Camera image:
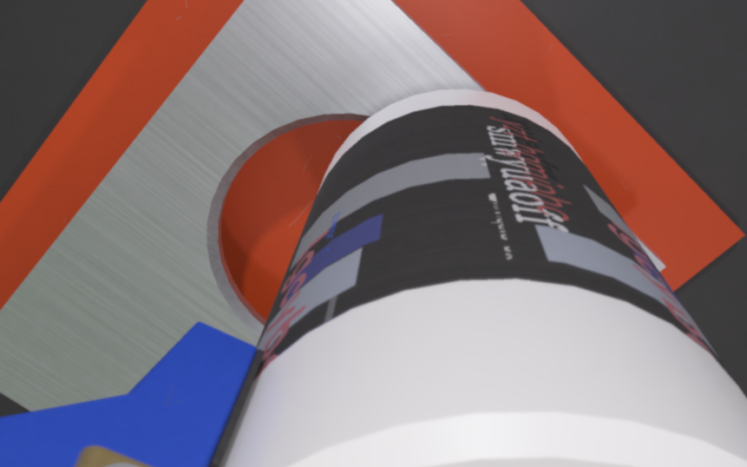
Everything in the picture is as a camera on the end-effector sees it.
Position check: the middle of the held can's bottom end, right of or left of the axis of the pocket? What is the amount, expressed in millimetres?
right, 23 mm
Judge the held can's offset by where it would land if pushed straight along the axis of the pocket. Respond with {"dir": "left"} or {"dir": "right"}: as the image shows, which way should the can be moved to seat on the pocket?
{"dir": "left"}
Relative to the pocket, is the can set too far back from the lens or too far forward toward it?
Too far forward toward the lens, 10 mm.
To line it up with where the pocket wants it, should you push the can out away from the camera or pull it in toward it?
Push out
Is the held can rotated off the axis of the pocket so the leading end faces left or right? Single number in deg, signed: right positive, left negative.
0
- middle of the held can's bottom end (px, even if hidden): [453, 221]
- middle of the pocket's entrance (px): [349, 253]
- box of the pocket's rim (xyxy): [215, 123, 483, 363]
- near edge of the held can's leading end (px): [468, 97]
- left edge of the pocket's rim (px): [215, 242]
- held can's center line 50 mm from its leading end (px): [468, 356]
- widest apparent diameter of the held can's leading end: 254 px
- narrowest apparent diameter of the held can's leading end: 230 px
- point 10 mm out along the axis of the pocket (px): [344, 274]
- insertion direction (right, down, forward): [0.02, -0.40, 0.92]
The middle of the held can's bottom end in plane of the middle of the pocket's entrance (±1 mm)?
yes
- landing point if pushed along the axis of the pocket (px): [453, 220]
